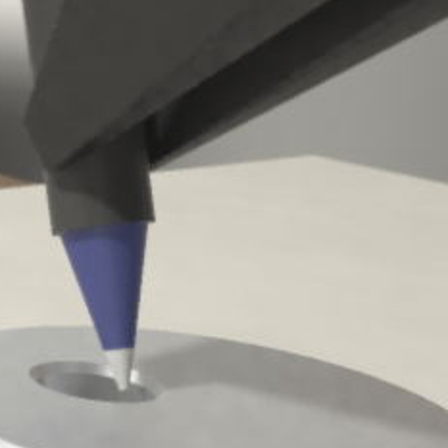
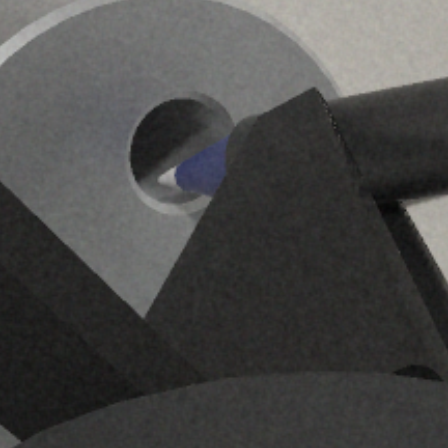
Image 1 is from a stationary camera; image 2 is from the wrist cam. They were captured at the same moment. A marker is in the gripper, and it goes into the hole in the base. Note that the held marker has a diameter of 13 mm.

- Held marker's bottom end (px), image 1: (124,389)
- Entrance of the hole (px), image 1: (97,381)
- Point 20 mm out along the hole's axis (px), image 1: (119,226)
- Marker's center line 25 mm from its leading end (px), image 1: (98,190)
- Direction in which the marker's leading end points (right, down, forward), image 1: [0.13, 0.99, 0.03]
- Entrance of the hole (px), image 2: (183,153)
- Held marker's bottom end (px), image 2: (162,180)
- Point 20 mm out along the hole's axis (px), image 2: (256,181)
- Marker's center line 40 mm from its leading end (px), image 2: (380,146)
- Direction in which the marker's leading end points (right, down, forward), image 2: [-0.73, 0.10, 0.68]
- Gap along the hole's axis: 0 mm
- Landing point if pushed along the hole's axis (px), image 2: (160,179)
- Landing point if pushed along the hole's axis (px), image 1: (123,392)

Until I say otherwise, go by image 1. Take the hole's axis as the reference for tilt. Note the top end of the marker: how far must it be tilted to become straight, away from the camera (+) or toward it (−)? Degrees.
-14.3°

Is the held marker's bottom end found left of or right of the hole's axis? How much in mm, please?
Right, 3 mm

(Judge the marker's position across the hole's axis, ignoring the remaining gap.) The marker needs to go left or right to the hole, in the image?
Left

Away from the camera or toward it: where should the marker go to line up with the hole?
Away from it

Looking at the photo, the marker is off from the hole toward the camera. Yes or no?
Yes

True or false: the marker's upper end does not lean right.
true

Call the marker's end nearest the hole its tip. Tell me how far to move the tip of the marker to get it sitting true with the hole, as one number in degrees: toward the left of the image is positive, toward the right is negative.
15.6°

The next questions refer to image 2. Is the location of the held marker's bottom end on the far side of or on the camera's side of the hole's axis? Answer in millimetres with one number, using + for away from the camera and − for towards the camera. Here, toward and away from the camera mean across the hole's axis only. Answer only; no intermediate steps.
-2

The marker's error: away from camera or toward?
Toward the camera.
